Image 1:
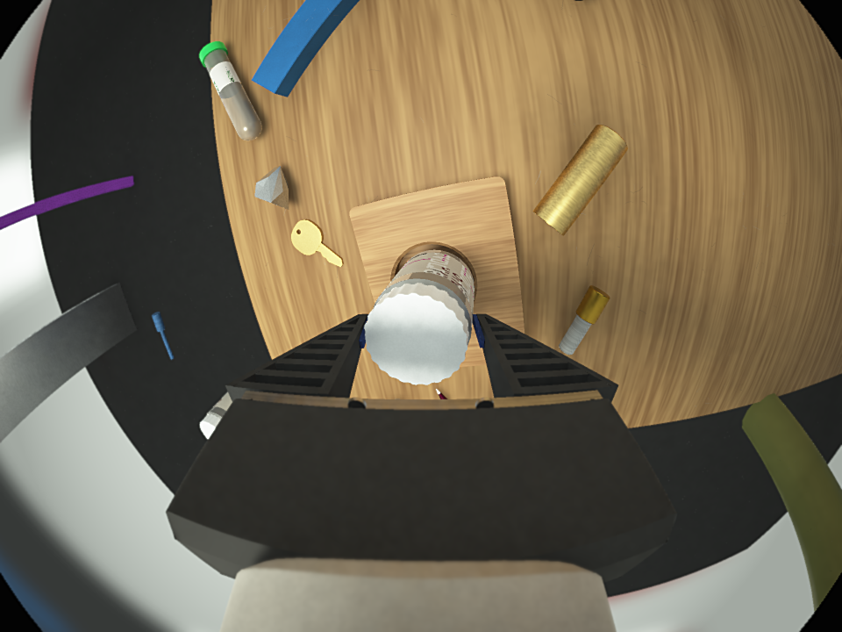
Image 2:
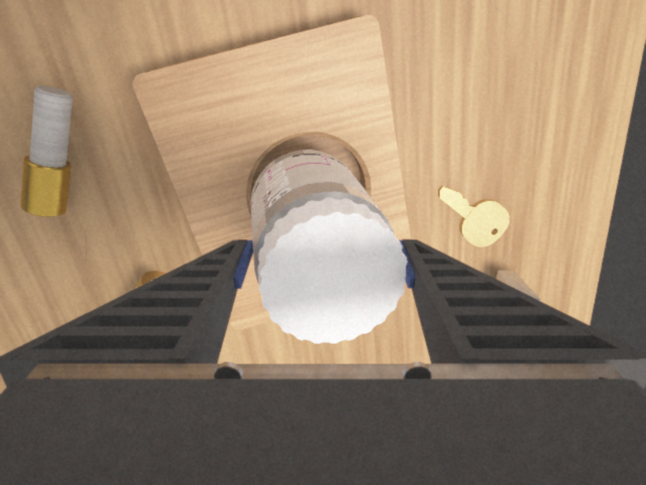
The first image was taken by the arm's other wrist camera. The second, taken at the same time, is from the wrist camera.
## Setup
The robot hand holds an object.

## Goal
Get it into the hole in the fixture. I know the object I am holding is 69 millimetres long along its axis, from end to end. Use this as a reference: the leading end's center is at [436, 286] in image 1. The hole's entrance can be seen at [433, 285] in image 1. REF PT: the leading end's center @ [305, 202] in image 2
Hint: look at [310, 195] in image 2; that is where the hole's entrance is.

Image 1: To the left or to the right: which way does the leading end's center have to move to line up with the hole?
left
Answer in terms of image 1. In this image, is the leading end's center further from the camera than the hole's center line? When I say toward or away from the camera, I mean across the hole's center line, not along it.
no
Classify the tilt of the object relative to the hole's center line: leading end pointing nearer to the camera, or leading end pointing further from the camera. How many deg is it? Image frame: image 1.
0 degrees
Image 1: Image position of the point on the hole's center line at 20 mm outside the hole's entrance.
[428, 296]
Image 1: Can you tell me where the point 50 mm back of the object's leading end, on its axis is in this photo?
[422, 322]
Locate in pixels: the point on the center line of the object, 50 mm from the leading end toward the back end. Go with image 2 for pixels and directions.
[324, 254]
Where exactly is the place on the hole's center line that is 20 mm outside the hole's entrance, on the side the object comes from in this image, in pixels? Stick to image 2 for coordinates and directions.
[316, 211]
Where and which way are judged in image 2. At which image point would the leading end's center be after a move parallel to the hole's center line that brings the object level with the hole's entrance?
[304, 198]
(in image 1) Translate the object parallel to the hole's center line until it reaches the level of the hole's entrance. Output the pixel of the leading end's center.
[437, 283]
